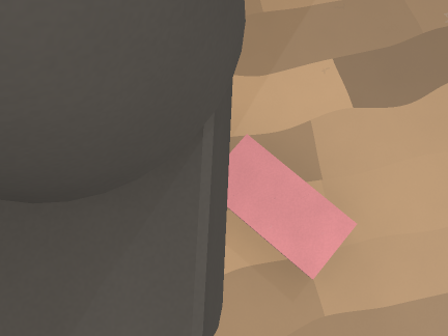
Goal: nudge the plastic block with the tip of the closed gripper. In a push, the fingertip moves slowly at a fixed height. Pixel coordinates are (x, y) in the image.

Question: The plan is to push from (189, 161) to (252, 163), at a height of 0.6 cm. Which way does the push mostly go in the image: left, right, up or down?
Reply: right

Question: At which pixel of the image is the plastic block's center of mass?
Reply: (278, 206)

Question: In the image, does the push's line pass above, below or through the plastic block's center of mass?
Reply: Above it

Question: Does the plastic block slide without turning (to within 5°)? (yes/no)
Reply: no
